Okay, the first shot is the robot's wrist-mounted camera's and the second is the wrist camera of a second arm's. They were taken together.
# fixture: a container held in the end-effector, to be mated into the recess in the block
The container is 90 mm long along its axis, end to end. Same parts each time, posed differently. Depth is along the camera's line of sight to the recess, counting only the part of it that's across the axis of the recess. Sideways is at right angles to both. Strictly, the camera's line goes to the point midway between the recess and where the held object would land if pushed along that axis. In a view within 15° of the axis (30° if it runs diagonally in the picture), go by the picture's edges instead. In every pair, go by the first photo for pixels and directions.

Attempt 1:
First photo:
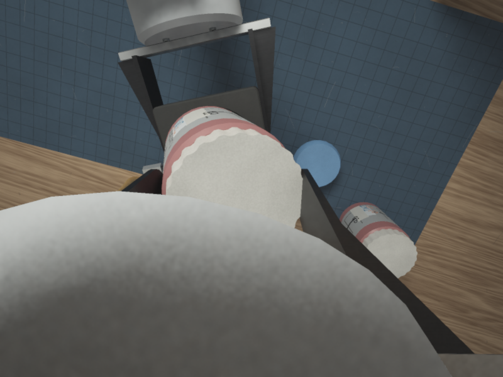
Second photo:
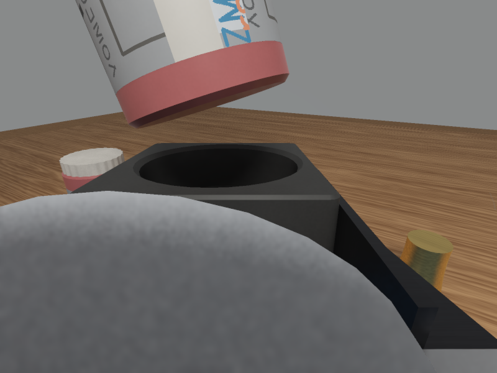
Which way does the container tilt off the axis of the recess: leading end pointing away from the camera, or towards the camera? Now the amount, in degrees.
away, 10°

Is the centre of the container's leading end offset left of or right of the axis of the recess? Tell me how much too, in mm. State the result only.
left, 4 mm

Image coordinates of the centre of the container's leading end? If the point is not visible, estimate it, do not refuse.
x=210, y=150

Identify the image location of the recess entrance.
x=215, y=152

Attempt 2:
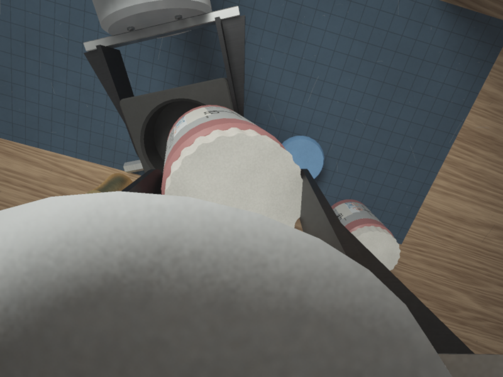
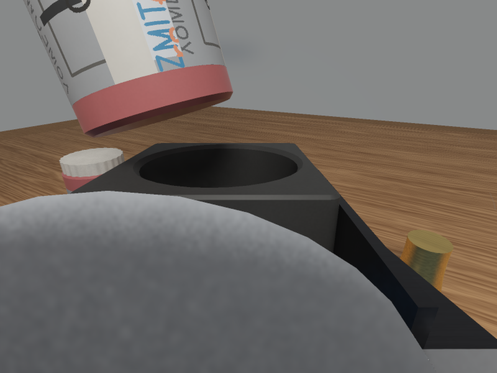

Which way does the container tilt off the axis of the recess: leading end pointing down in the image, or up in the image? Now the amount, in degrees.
0°

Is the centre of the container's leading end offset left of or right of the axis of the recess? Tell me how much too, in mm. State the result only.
right, 23 mm

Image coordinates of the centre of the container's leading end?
x=212, y=149

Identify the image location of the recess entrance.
x=186, y=146

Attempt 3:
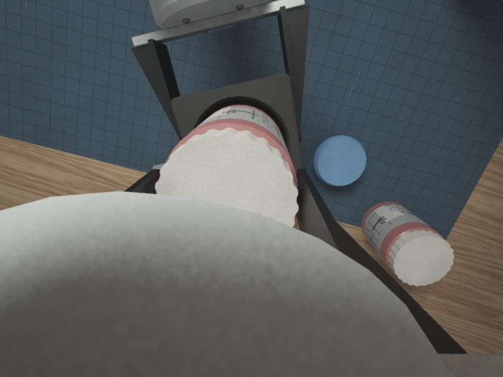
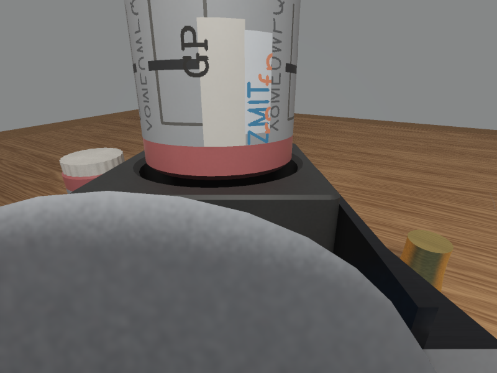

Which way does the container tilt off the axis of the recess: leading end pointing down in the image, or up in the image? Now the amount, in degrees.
0°

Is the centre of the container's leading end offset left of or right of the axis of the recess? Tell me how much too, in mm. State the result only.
0 mm

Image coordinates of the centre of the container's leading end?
x=240, y=149

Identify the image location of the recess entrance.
x=240, y=148

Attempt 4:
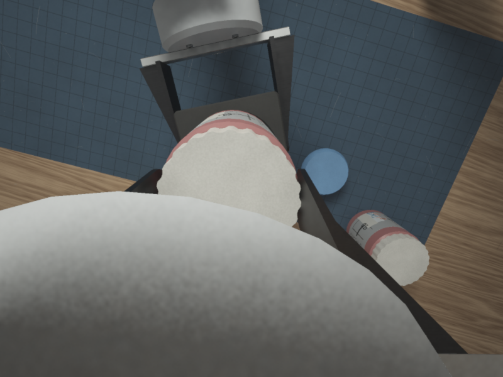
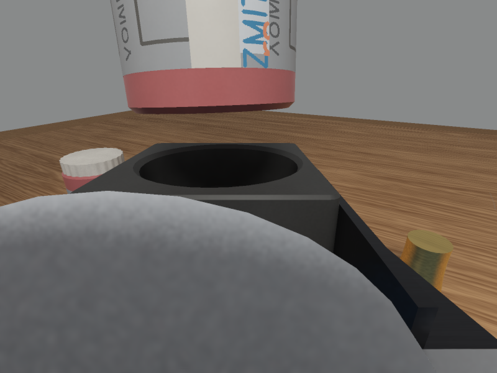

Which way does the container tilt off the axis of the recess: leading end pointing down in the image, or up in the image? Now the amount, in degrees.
up, 1°

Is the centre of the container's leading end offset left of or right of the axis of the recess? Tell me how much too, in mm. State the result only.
0 mm

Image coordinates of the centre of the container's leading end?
x=233, y=154

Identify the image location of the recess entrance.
x=235, y=156
